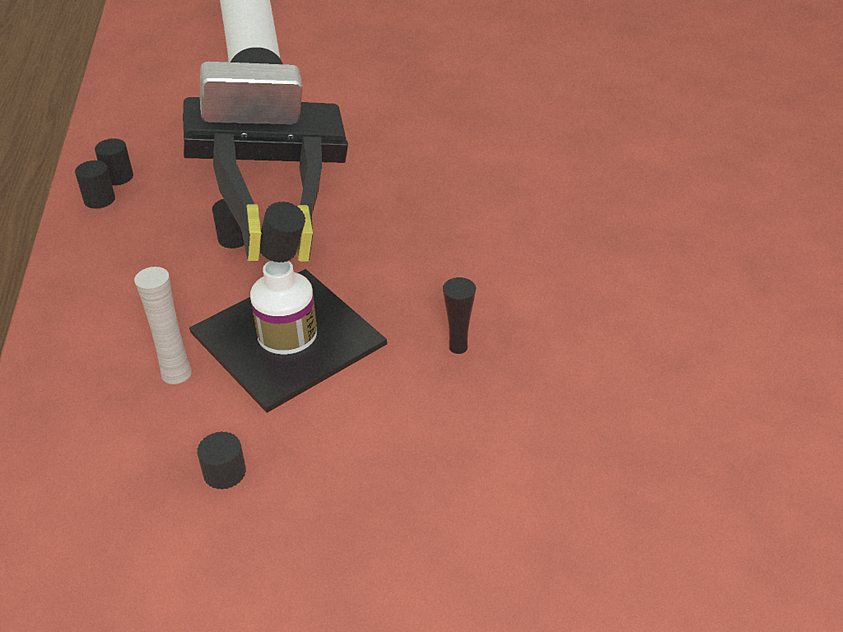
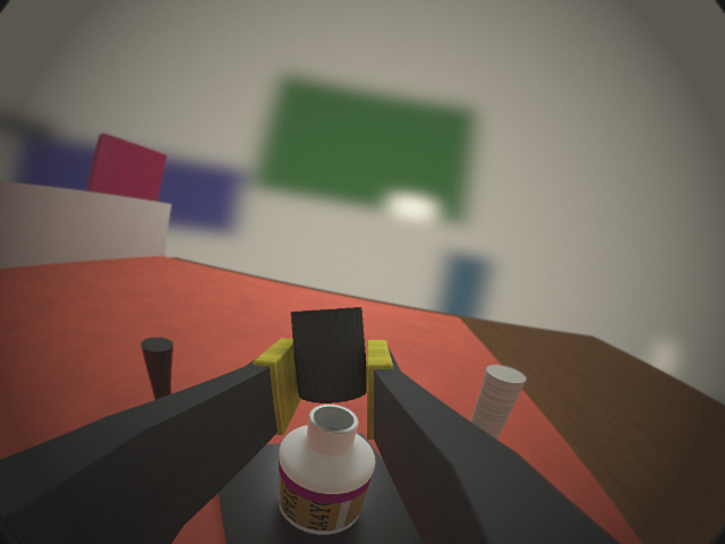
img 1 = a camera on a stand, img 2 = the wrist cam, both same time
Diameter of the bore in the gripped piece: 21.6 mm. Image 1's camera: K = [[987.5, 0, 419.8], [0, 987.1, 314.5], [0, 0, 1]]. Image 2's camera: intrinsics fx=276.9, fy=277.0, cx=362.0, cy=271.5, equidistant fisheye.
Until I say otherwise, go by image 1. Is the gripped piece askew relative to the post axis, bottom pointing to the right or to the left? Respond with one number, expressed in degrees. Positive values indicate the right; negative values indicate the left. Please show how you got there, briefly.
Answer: Bottom at (277, 247)
30 mm back along its center line: (284, 218)
If it were straight, that would be at (272, 211)
The difference has a component of 11.5 px to the right
At about 1.54 px/mm, that's 11.5 / 1.54 = 7.5 mm
Its upper end leans asin(7.5 / 30) = 14° that way, so its bottom points to the left
=> -14
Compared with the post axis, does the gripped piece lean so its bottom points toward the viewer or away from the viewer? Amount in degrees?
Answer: away, 14°
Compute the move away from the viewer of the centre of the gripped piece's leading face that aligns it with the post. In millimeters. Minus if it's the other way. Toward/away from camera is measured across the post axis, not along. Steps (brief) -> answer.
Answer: Image 1: bottom at (277, 247), post at (277, 267)
Image 2: bottom at (333, 392), post at (333, 417)
Let g be the gap along the axis, d the offset away from image 1's camera, and s the offset to the right in image 1
s ≈ 1.7 mm
In image 1 it looks 13.8 mm out along the axis: 0.77 g + 0.63 d = 13.8
In image 2 it looks 9.7 mm out along the axis: 0.8 g - 0.6 d + 0.01 s = 9.7
Solving: g = 14.9 mm, d = 3.7 mm
=> -3.7
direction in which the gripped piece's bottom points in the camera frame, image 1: [-0.28, 0.57, 0.77]
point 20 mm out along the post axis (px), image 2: (340, 377)
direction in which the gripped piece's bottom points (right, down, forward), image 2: [0.08, 0.99, -0.13]
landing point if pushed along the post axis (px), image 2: (328, 422)
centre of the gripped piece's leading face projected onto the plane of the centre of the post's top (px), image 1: (279, 264)
